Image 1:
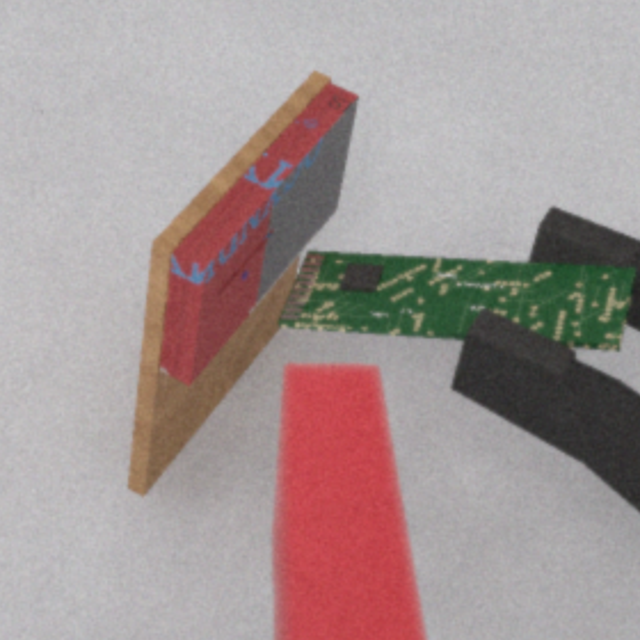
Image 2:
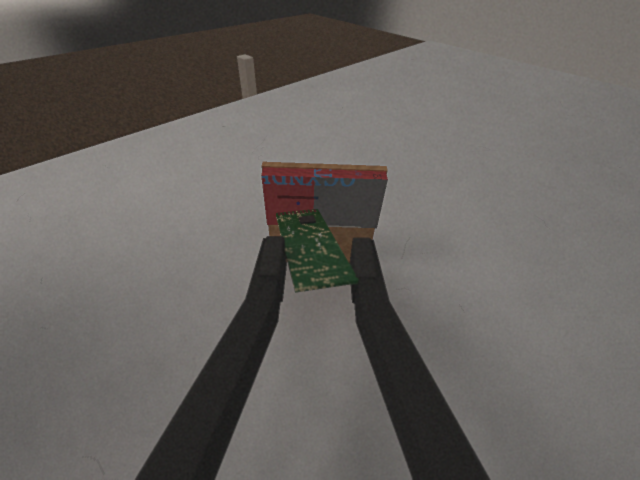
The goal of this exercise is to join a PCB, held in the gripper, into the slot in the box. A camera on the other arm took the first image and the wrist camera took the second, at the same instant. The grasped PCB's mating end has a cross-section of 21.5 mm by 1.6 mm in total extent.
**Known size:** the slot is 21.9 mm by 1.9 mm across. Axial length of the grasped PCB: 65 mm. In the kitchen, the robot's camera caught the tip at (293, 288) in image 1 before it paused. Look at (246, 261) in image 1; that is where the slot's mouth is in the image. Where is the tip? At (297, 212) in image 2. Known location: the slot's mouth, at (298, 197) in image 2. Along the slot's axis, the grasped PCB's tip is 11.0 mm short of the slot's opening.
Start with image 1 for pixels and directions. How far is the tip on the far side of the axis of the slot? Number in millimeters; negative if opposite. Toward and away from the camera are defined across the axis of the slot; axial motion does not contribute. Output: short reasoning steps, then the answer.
Image 1: tip at (293, 288), slot at (246, 261)
Image 2: tip at (297, 212), slot at (298, 197)
Let g be the gap along the axis, d the offset away from image 1's camera, and s the offset downward in image 1
s ≈ 0.5 mm
In image 1 it looks 10.7 mm out along the axis: 0.96 g + 0.29 d = 10.7
In image 2 it looks 0.1 mm across the axis (right is positive): 0.74 d - 0.67 s = 0.1
Solving: g = 11.0 mm, d = 0.6 mm
Answer: +0.6

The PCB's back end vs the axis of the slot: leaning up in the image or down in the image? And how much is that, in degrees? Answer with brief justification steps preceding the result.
Tip at (293, 288)
50 mm back along its center line: (545, 303)
If it were straight, that would be at (523, 400)
The difference has a component of 96.6 px up in the image
At about 5.31 px/mm, that's 96.6 / 5.31 = 18.2 mm
Its back end leans asin(18.2 / 50) = 21° that way, so its tip points down in the image
Answer: up, 21°

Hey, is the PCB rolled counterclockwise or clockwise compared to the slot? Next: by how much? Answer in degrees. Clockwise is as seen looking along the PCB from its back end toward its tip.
counterclockwise, 1°
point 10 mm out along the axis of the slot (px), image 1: (289, 283)
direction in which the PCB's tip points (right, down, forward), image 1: [-0.93, -0.03, 0.35]
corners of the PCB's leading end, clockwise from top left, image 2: (275, 212), (317, 208), (317, 211), (275, 215)
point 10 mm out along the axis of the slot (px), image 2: (296, 209)
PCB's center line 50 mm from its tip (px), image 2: (317, 262)
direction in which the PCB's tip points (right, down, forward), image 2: [-0.22, -0.45, 0.87]
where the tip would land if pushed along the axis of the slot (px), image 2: (298, 198)
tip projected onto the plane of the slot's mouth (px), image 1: (245, 264)

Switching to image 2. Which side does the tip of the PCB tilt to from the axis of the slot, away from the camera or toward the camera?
away

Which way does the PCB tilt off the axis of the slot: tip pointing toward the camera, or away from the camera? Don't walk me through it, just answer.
away
